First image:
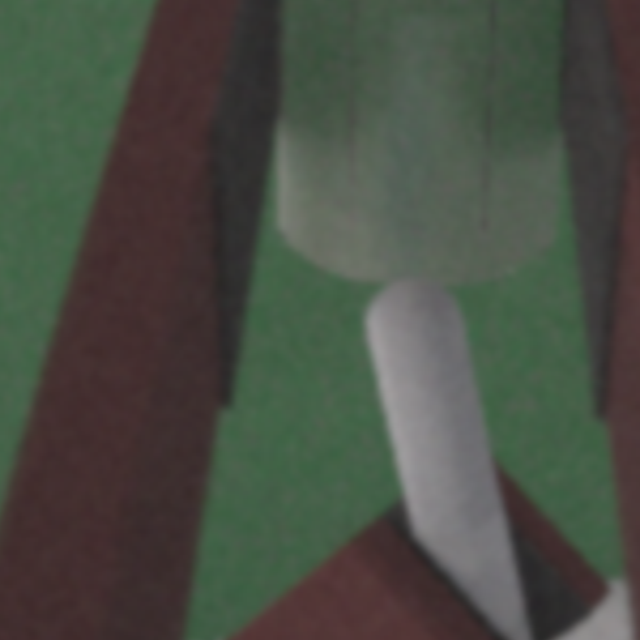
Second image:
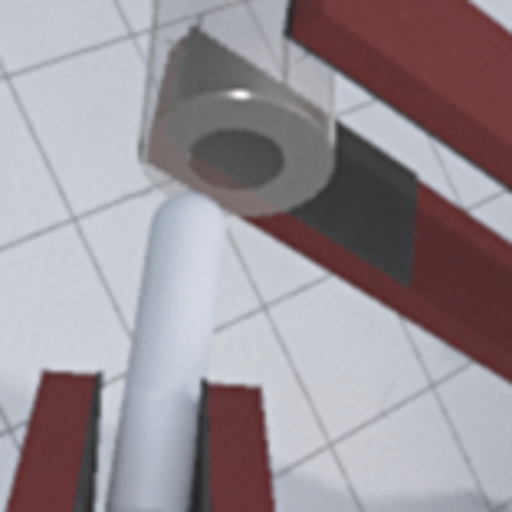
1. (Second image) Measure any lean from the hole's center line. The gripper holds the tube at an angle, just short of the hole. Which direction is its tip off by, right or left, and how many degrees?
Right, 4 degrees
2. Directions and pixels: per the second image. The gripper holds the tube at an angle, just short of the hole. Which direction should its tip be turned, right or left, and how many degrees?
Left, 4 degrees
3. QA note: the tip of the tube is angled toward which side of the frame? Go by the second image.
Right
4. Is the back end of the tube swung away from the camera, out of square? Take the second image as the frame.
Yes
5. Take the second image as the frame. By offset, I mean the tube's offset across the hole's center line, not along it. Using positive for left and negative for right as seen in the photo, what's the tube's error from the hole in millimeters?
+4.5 mm
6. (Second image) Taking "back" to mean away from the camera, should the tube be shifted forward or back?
back
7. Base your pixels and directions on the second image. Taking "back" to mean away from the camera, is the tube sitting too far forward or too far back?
too far forward
